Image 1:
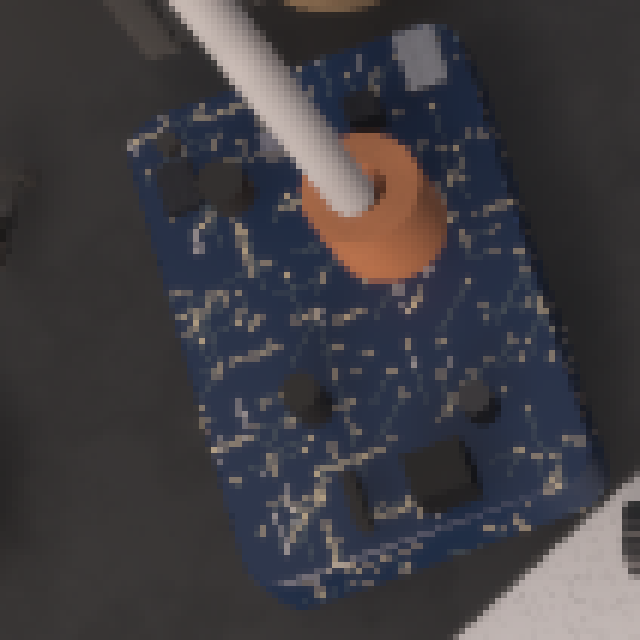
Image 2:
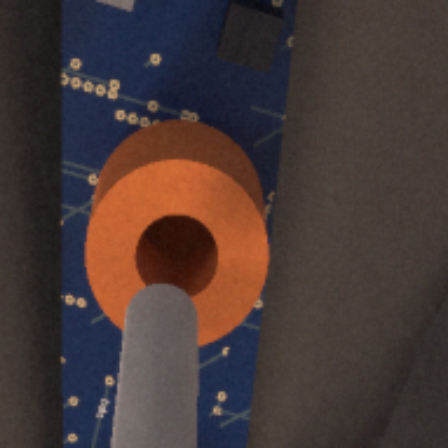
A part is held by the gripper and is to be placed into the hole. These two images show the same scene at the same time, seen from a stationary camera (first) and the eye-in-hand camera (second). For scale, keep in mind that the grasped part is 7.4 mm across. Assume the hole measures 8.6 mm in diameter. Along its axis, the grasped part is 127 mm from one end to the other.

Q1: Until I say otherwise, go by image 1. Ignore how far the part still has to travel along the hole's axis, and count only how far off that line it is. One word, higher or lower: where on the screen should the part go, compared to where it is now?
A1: higher
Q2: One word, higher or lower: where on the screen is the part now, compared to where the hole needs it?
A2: lower
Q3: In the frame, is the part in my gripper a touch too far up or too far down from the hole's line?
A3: down
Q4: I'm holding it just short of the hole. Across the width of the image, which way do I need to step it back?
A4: To the left.
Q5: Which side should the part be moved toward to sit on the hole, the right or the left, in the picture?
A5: left
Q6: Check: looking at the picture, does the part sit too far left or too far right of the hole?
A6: Too far right
